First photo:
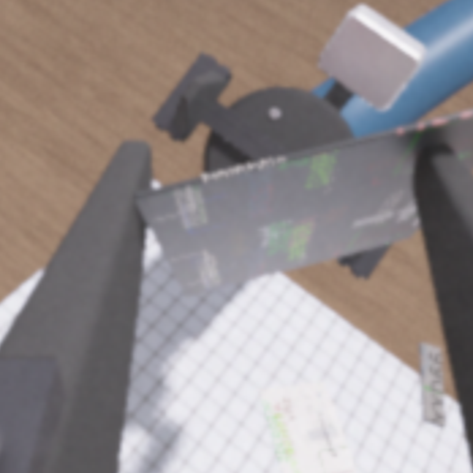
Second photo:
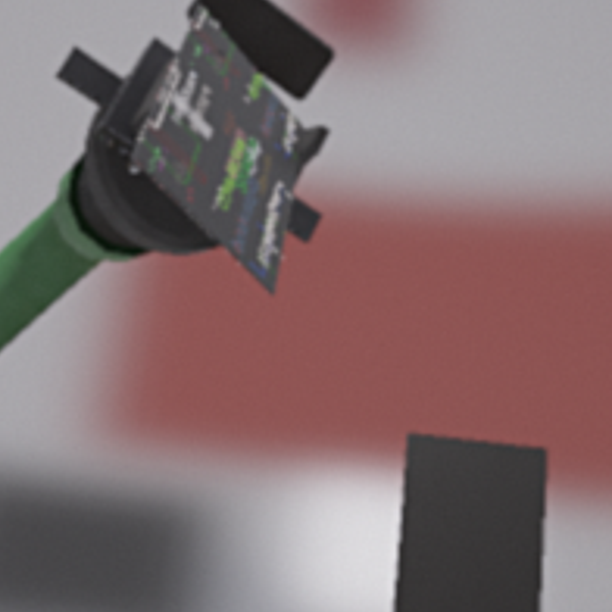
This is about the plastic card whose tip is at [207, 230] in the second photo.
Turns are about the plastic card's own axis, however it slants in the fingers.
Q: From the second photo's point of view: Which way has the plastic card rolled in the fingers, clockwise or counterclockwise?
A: Clockwise
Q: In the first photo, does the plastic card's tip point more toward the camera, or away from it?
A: Away
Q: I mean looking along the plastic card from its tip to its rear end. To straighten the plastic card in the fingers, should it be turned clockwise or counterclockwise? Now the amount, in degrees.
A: Counterclockwise, 14°
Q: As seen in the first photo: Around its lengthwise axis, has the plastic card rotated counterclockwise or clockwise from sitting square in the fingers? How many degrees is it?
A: Counterclockwise, 14°
